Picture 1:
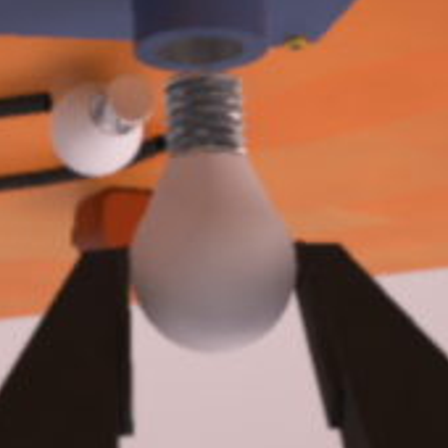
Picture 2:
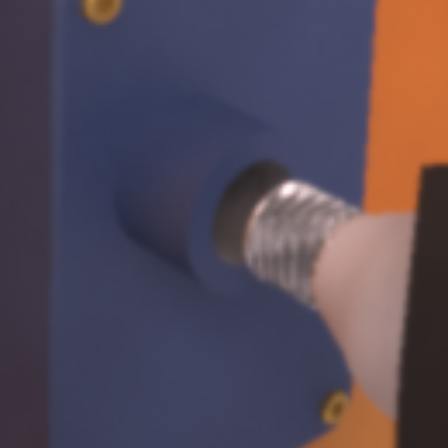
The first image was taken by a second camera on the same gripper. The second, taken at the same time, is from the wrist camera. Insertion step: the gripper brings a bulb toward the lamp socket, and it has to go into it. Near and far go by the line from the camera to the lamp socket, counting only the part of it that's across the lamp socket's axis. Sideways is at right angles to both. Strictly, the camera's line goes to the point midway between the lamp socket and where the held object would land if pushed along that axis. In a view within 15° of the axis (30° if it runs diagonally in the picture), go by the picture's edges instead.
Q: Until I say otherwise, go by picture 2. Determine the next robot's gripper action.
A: It's lined up and straight, so push it straight in.
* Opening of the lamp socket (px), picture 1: (200,51)
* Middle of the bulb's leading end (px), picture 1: (202,82)
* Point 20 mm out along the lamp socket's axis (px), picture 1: (206,185)
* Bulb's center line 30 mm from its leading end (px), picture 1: (214,295)
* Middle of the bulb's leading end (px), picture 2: (279,228)
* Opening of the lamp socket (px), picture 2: (254,212)
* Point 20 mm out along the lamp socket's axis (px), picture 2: (375,278)
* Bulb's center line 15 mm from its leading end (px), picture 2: (372,278)
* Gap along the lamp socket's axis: 4.9 mm
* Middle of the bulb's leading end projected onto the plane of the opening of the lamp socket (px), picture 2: (252,213)
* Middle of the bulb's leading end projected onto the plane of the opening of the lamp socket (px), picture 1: (200,50)
